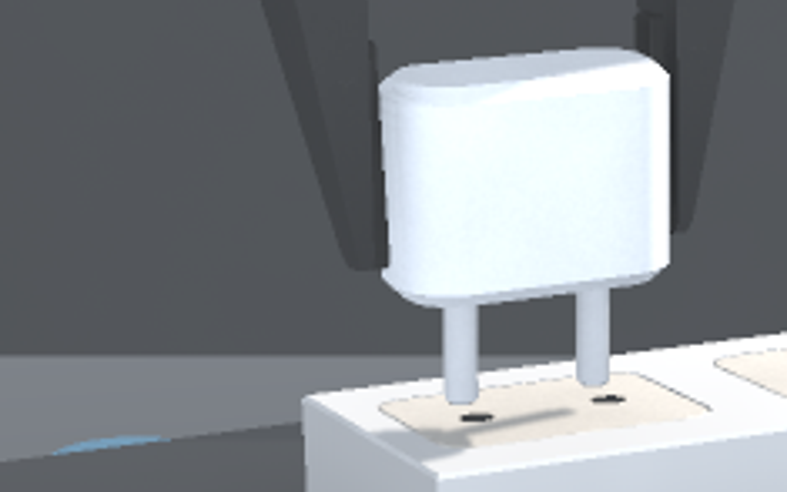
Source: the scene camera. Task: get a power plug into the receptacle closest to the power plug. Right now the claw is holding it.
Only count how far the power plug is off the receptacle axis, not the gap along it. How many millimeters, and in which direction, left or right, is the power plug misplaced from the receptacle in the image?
2.0 mm, left
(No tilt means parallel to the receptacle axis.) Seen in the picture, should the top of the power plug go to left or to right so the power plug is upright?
left
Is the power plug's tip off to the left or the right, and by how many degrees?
The left, 2°
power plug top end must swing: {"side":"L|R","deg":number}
{"side":"L","deg":2}
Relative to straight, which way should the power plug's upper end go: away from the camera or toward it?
Its upper end should go away from the camera.
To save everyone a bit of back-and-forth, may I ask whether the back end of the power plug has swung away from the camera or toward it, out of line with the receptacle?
Toward
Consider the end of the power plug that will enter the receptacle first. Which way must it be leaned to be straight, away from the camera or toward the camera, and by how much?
Toward the camera, 4°
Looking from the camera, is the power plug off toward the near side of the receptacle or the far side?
Near side
